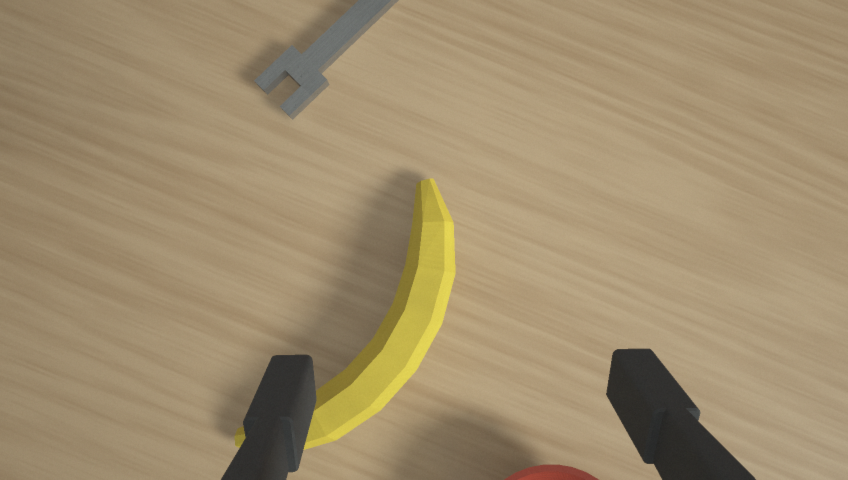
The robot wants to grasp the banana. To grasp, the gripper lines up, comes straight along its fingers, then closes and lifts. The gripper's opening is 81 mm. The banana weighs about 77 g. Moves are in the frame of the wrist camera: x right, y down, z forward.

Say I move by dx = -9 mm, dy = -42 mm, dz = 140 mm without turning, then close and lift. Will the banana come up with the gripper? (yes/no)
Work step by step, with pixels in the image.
Open fingertips: (353, 232) and (498, 230)
Their height above the table: 10 mm
Way in: clear.
The fingers overlap it by 17 mm from their tips.
Width at the pads: 24 mm
Once gripped, the pads press on it about 5° from head-on.
Weight: about 77 g
Center of mass: (379, 342)
The pads can hold that.
Answer: yes
